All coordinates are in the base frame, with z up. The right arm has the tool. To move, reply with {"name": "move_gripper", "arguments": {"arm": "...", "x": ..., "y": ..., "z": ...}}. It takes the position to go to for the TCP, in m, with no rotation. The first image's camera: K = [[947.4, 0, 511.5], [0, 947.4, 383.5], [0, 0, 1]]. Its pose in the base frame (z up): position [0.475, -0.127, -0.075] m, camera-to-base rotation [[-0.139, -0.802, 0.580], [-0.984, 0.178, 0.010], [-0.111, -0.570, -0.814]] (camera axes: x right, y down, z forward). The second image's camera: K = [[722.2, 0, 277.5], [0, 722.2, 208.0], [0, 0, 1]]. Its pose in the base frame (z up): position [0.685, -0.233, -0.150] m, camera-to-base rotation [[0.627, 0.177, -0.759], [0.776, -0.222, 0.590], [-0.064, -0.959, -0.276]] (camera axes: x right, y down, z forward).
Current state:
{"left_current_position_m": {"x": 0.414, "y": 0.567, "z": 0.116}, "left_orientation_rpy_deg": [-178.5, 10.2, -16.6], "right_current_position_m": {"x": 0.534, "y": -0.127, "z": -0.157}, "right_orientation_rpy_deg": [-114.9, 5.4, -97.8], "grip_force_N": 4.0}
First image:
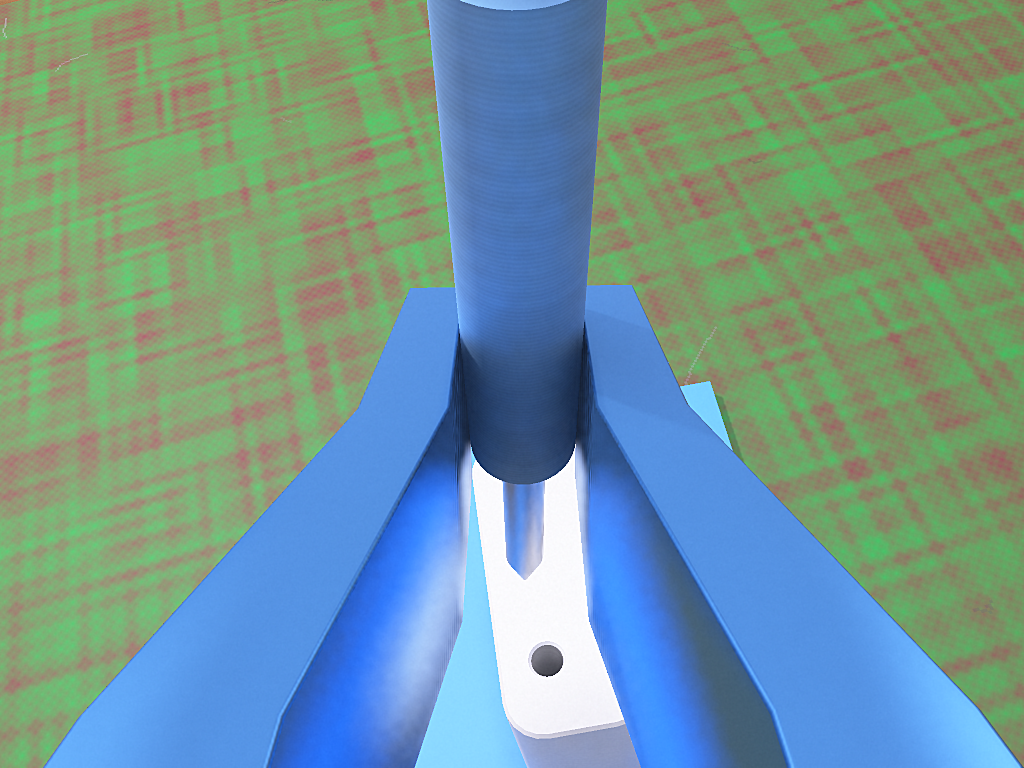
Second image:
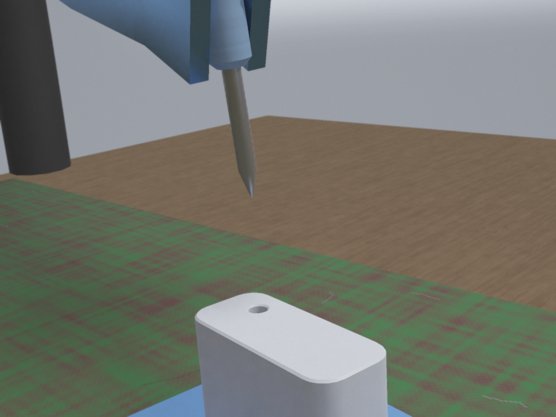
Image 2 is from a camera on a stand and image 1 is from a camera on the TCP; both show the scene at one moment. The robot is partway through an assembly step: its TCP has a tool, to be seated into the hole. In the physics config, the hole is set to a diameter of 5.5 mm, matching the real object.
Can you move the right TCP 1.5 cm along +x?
{"name": "move_gripper", "arguments": {"arm": "right", "x": 0.549, "y": -0.127, "z": -0.157}}
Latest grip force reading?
4.0 N
